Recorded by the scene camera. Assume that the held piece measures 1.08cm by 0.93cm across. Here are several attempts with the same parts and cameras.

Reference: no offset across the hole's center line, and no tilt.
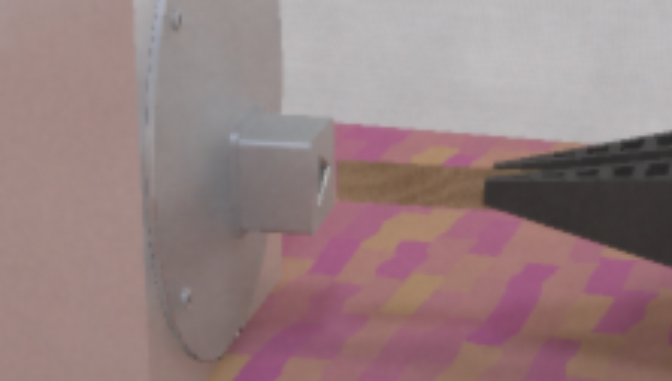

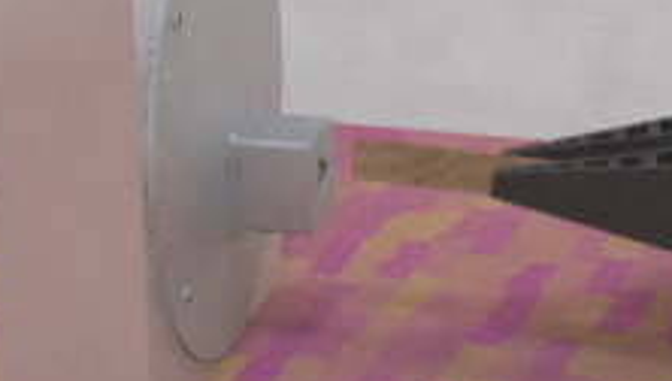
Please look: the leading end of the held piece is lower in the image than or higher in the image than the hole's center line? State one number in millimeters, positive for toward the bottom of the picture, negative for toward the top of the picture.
-5
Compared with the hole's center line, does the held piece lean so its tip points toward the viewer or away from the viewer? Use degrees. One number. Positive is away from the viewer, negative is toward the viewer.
10.7
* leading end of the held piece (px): (357, 155)
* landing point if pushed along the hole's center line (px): (333, 154)
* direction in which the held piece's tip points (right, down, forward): [-0.93, -0.15, 0.34]

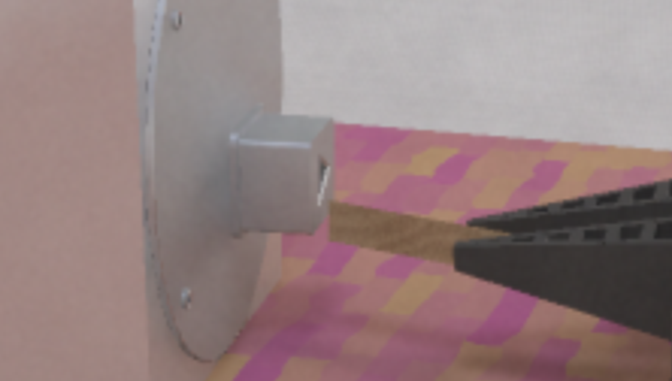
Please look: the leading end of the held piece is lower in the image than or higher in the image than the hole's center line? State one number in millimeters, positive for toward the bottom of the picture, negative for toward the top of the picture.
10
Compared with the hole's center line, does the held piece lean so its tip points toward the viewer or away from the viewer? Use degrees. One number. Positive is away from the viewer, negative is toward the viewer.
19.7
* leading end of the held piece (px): (334, 217)
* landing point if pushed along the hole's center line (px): (322, 216)
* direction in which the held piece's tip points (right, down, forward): [-0.86, -0.20, 0.47]
